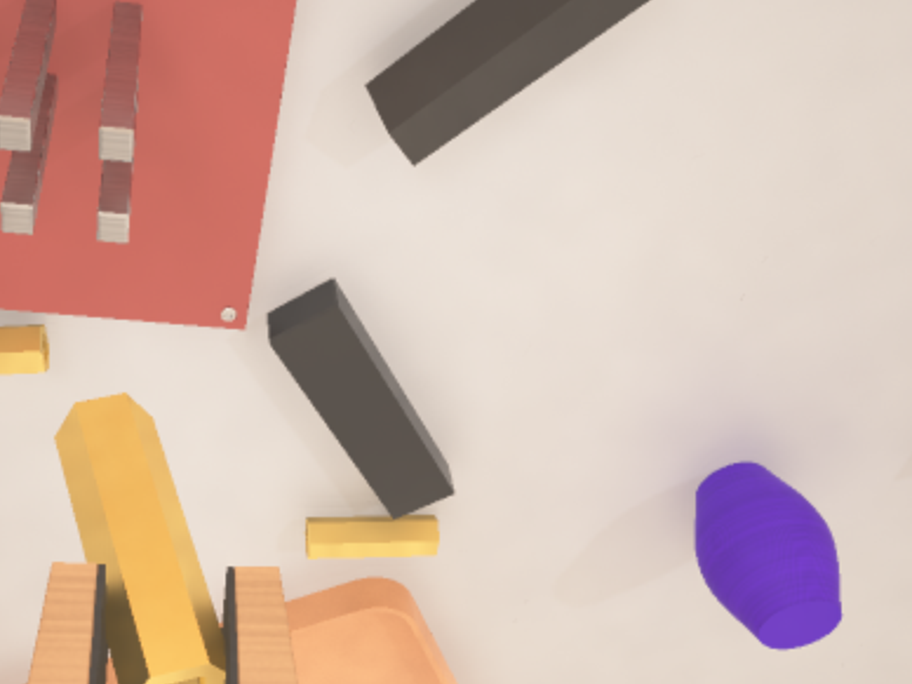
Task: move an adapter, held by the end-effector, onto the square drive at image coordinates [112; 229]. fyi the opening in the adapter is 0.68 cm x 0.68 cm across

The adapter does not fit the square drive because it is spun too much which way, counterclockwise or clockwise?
counterclockwise

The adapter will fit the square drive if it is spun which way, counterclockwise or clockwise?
clockwise

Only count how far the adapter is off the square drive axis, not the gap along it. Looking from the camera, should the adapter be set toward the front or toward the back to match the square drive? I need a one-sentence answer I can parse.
It should be set toward the back.

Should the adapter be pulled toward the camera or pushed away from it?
pushed

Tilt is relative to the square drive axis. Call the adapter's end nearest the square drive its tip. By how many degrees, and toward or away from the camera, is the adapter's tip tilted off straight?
8 degrees, toward the camera.

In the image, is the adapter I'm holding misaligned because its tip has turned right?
No

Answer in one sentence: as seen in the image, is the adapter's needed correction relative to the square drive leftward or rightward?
Its needed correction is leftward.

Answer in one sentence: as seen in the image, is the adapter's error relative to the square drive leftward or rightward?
Its error is rightward.

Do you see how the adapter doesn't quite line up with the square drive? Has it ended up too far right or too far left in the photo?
It's ended up too far right.
